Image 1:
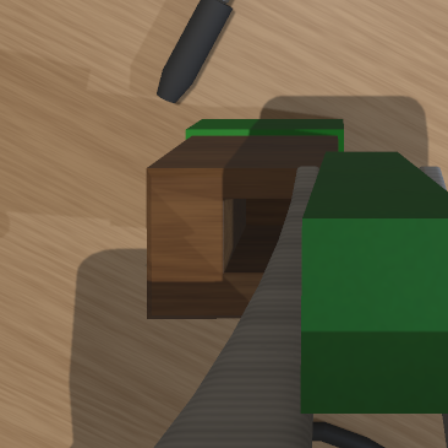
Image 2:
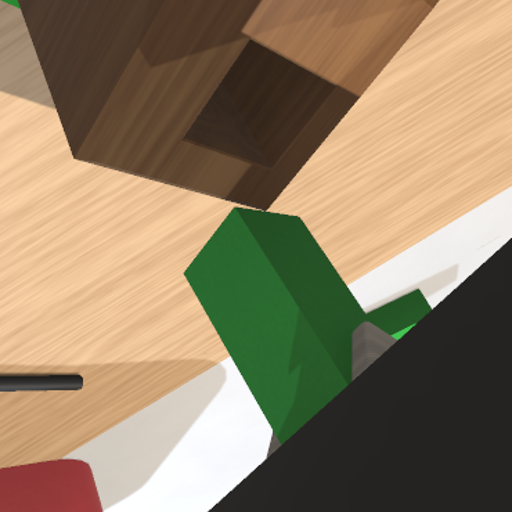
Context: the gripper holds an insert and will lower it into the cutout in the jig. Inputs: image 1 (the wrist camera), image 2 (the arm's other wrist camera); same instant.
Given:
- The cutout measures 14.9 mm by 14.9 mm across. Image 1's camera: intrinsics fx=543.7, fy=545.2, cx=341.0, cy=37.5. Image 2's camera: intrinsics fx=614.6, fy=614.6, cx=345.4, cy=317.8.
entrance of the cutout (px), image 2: (262, 112)
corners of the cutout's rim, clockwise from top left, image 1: (223, 199), (297, 199), (297, 272), (223, 273)

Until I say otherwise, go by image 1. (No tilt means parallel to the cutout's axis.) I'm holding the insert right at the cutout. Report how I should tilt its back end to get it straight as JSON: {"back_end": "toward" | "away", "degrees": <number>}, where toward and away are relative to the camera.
{"back_end": "away", "degrees": 8}

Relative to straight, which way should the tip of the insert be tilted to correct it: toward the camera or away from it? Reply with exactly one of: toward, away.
toward
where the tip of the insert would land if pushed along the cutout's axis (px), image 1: (361, 185)
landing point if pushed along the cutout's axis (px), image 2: (237, 234)
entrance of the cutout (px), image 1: (260, 236)

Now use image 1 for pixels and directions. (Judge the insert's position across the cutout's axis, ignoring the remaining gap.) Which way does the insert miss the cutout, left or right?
right
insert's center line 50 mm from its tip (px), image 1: (378, 256)
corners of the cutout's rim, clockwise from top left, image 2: (251, 40), (337, 87), (271, 169), (184, 139)
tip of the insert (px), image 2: (242, 244)
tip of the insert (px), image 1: (361, 188)
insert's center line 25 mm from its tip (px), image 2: (325, 375)
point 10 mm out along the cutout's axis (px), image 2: (293, 165)
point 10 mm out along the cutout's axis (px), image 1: (253, 256)
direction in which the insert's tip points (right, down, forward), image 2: [-0.52, -0.78, 0.33]

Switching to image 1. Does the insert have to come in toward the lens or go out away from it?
out

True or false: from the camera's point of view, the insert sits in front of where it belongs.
True

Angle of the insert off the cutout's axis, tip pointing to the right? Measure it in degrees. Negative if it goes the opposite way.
+2

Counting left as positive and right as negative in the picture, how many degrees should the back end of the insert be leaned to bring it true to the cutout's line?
-2°
